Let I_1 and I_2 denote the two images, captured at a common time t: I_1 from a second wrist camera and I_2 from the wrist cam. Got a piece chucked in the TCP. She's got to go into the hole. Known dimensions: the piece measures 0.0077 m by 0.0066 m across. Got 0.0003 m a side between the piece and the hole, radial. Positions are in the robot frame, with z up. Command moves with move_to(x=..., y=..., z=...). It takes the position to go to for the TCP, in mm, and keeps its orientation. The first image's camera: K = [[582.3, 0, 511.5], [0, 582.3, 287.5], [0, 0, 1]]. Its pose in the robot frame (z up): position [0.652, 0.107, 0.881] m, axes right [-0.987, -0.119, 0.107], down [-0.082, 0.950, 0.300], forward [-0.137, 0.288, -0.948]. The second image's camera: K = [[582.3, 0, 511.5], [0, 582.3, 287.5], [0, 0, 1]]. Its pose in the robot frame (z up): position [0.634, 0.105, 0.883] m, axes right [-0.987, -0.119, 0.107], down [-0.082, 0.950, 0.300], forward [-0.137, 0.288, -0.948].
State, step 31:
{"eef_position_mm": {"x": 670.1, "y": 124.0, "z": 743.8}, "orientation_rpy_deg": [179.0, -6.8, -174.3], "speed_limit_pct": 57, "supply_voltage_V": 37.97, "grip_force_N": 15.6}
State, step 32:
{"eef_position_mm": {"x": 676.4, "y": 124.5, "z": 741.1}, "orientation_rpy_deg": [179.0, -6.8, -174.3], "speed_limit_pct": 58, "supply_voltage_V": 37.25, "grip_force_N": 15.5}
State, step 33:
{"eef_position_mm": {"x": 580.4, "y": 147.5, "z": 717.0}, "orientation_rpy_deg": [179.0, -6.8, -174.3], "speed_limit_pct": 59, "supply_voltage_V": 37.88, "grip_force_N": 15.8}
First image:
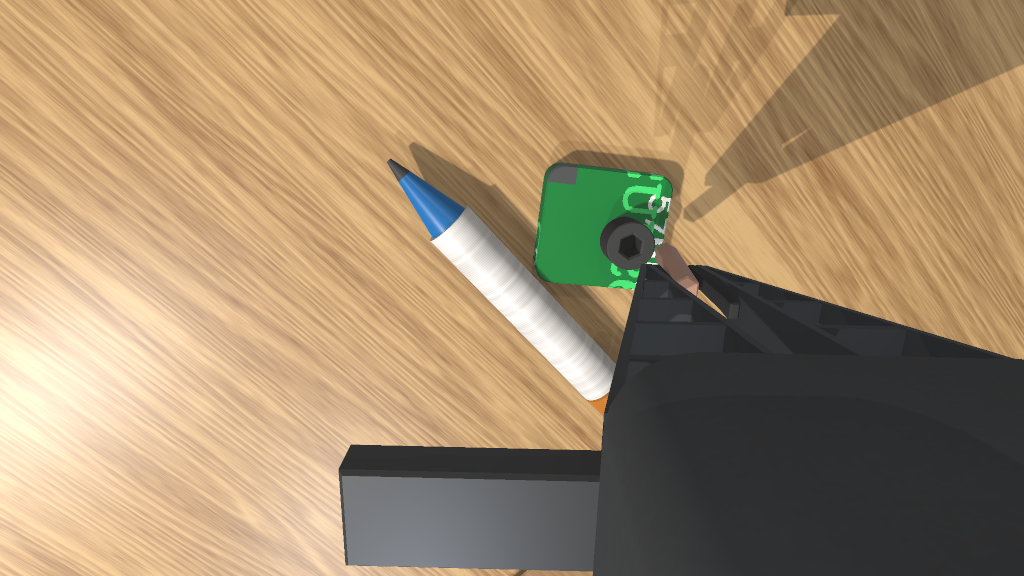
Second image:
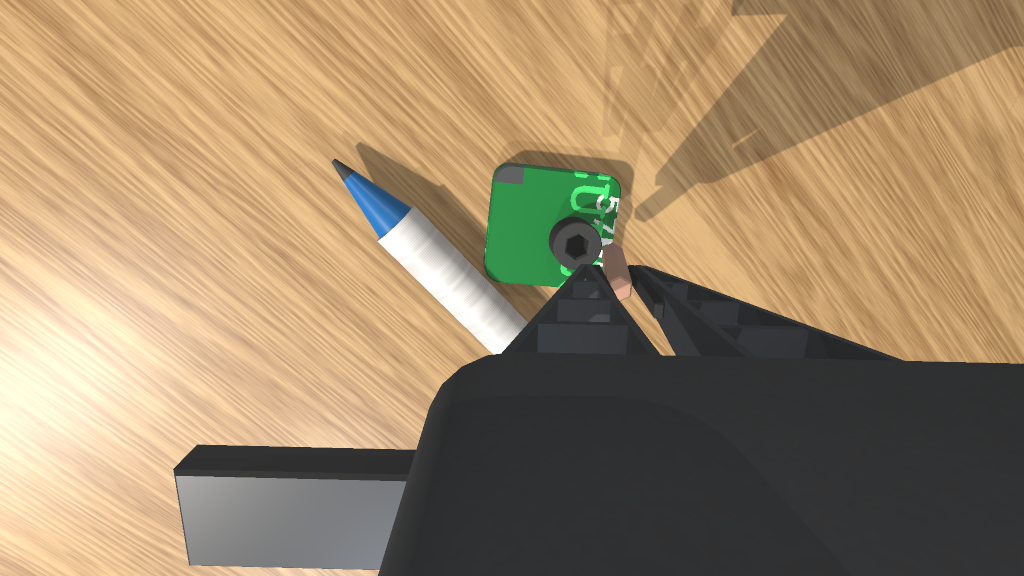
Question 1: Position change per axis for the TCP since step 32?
{"x": -96.0, "y": 23.0, "z": -24.1}
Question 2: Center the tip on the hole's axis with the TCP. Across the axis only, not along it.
move_to(x=592.4, y=146.6, z=717.0)
